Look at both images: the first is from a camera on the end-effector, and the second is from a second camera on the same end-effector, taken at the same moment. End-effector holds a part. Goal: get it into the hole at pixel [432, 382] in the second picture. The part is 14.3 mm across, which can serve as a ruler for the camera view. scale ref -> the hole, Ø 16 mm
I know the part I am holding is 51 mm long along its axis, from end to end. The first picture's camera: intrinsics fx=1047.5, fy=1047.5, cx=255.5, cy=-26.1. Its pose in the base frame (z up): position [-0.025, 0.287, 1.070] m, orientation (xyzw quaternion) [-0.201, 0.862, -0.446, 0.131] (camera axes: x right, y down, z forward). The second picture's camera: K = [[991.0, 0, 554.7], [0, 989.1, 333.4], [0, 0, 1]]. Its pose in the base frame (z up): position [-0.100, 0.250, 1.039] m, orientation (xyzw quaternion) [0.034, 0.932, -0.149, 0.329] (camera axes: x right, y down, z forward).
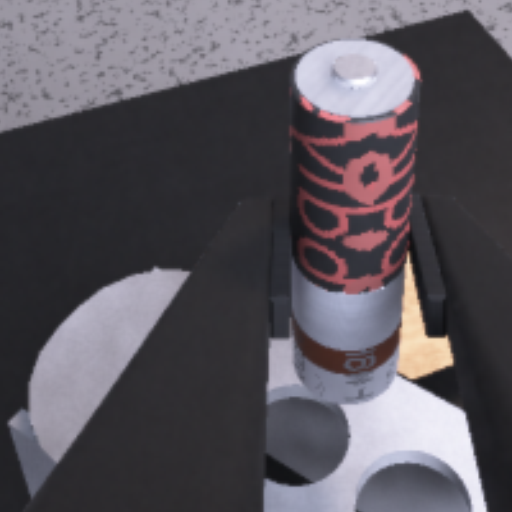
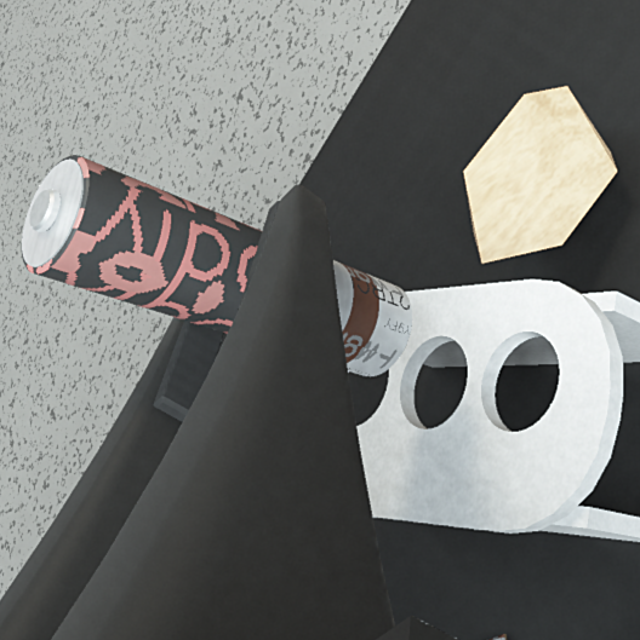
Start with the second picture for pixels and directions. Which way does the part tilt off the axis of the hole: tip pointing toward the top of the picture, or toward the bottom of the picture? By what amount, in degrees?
down, 1 degree

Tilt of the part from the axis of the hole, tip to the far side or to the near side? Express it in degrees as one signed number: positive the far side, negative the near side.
1

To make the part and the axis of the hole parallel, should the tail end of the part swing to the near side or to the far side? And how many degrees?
far side, 1 degree

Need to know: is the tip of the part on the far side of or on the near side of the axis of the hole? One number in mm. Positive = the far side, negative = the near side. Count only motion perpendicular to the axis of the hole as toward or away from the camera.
-5.1

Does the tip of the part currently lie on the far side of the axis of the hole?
no
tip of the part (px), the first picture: (345,358)
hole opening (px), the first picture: (295,433)
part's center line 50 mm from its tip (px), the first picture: (354,76)
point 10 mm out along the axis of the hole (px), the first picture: (293,392)
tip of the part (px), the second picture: (380,330)
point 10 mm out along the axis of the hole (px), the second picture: (388,368)
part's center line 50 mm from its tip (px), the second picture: (51,212)
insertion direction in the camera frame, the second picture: [0.62, 0.25, 0.74]
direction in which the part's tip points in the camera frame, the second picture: [0.61, 0.27, 0.75]
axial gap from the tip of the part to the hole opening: 17.8 mm
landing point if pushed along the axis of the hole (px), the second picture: (462,358)
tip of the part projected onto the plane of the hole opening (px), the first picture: (345,434)
